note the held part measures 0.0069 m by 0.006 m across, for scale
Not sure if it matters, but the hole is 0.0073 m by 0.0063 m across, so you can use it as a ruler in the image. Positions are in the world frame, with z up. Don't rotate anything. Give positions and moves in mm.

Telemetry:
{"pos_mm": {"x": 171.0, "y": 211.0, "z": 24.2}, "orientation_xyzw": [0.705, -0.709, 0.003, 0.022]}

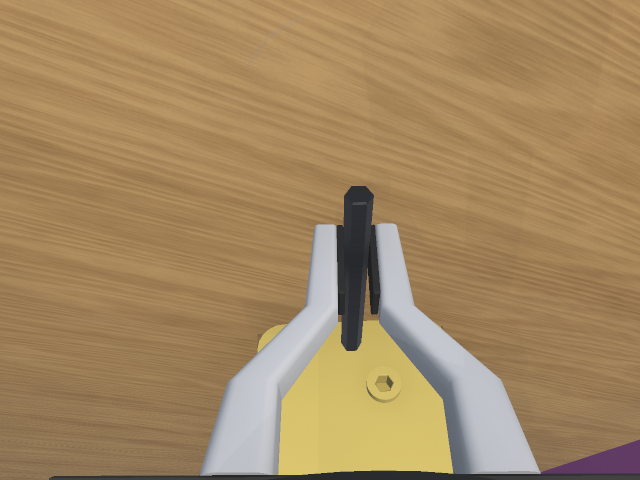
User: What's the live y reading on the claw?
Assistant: 211.0
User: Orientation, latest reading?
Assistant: [0.705, -0.709, 0.003, 0.022]
